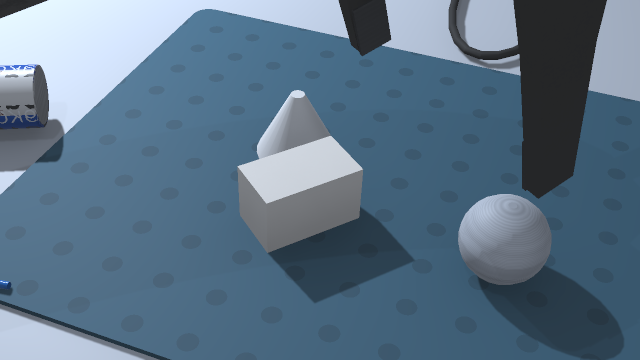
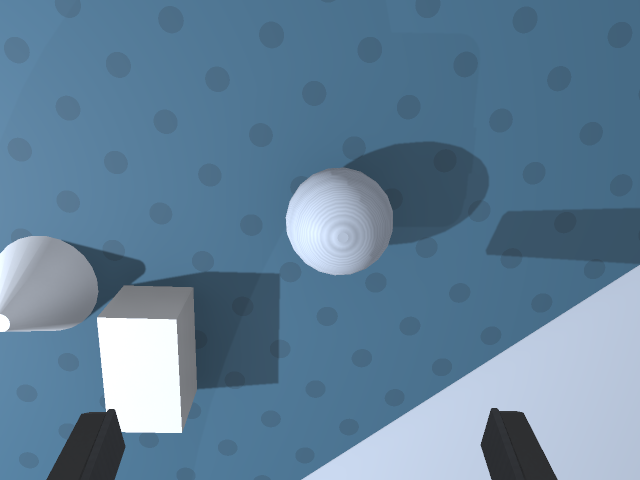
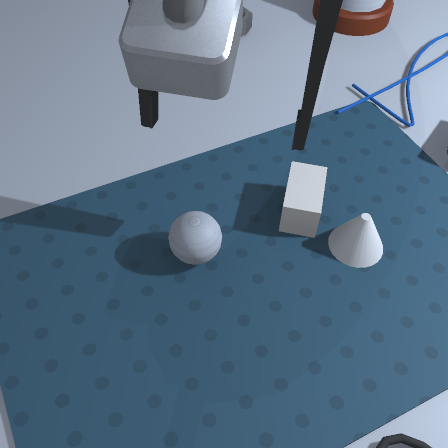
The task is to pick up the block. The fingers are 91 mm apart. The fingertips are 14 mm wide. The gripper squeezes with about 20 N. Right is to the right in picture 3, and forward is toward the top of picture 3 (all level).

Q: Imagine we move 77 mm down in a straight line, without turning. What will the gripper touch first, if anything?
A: The block
